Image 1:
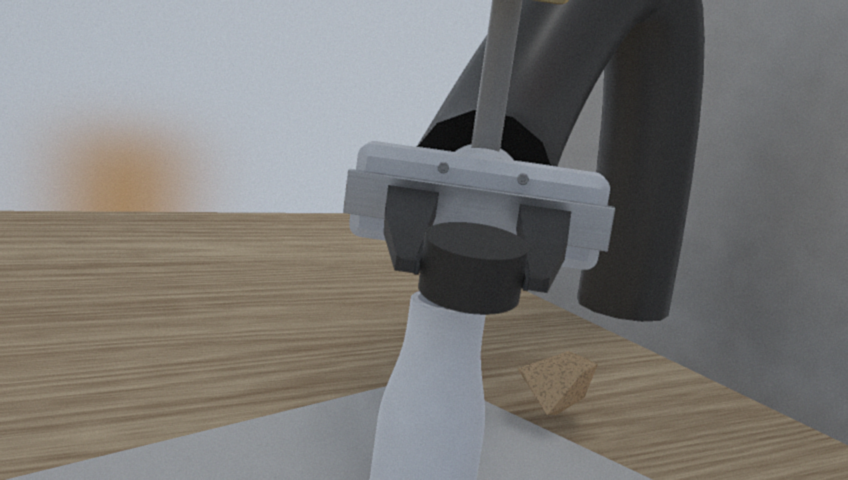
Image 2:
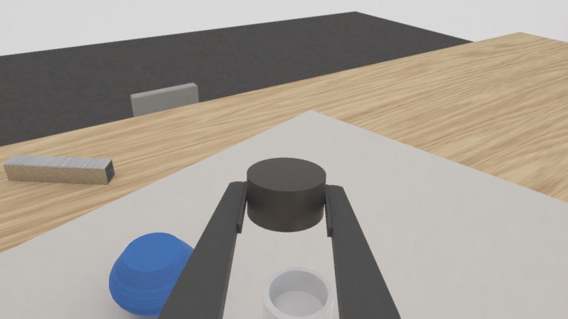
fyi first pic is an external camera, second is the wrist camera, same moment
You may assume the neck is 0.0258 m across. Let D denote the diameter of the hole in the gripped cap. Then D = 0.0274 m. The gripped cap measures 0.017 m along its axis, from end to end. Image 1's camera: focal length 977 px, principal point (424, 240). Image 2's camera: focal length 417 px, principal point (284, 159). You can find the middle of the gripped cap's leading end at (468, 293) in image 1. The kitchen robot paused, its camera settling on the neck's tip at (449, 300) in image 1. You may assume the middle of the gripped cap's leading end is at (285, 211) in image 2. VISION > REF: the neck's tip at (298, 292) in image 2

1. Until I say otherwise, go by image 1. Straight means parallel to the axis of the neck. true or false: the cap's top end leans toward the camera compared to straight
true
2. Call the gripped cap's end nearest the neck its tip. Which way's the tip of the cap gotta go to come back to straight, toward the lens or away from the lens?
Toward
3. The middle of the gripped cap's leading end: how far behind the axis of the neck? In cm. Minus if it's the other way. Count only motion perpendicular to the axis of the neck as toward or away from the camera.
-3.1
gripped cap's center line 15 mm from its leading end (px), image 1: (475, 247)
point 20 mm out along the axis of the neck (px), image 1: (457, 243)
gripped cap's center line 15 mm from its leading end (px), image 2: (286, 178)
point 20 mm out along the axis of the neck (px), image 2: (301, 250)
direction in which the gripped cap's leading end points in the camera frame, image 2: [-0.03, 0.92, 0.39]
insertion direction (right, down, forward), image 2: [-0.03, 0.86, 0.51]
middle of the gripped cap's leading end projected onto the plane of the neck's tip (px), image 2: (284, 234)
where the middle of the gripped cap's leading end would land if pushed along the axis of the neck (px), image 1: (462, 330)
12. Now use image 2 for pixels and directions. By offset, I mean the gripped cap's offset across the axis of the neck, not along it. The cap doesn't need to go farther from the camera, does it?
No, it doesn't.
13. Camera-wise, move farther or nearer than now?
Nearer
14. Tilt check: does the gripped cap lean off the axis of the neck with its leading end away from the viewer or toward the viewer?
toward
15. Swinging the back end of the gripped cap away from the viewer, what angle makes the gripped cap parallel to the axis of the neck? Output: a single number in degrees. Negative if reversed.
-7.2
